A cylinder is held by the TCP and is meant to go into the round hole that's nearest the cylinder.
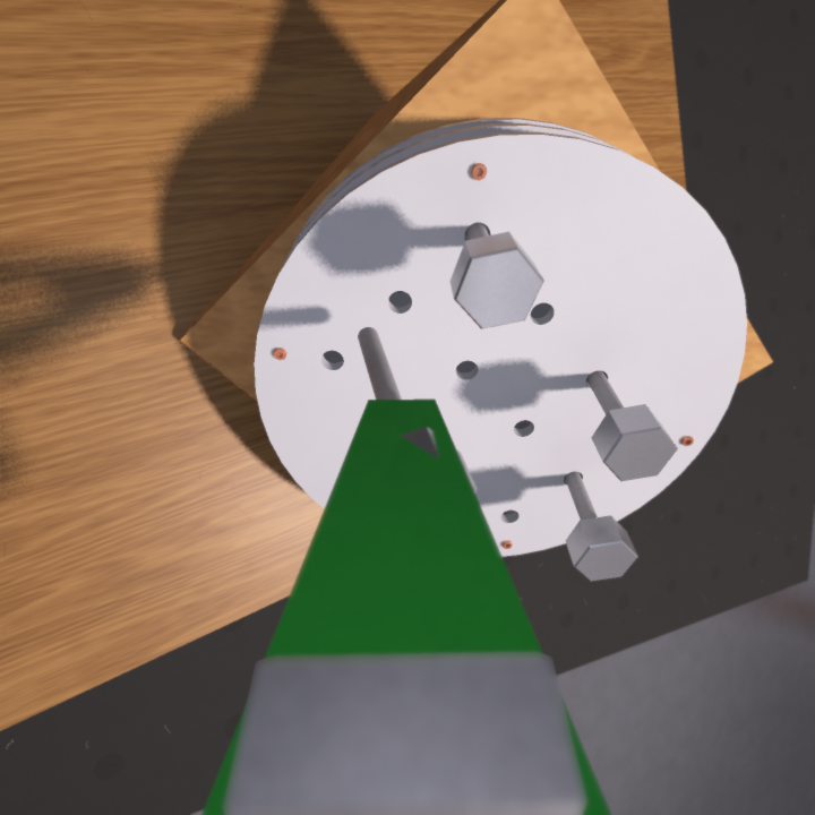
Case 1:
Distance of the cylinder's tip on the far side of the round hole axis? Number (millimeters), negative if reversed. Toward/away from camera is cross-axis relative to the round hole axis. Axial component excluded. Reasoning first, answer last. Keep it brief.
Tip at (367,336), round hole at (400,302)
Gap along the axis ≈ 15.6 mm
Pushed straight in, it lands at (370,312)
Its miss has a component of 11.6 px further from the camera
Scale that way ≈ 3.17 px/mm
Offset = 11.6 / 3.17 = 3.7 mm
=> 3.7

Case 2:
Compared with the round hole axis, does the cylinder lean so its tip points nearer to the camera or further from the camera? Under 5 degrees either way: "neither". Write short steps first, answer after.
Tip at (367,336)
30 mm back along its center line: (387,395)
If it were straight, that would be at (361,396)
The difference has a component of 1.5 px nearer to the camera
At about 3.68 px/mm, that's 1.5 / 3.68 = 0.4 mm
Its tail end leans asin(0.4 / 30) = 1° that way, so its tip points further from the camera
=> neither

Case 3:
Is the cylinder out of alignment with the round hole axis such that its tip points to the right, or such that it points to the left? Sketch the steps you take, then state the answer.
Tip at (367,336)
30 mm back along its center line: (387,395)
If it were straight, that would be at (361,396)
The difference has a component of 25.2 px to the right
At about 4.41 px/mm, that's 25.2 / 4.41 = 5.7 mm
Its tail end leans asin(5.7 / 30) = 11° that way, so its tip points to the left
=> left
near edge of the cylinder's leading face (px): (368,327)
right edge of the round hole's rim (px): (412,303)
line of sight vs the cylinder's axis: 28 degrees
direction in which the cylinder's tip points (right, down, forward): [-0.21, -0.56, 0.80]
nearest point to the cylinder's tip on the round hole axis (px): (400,325)
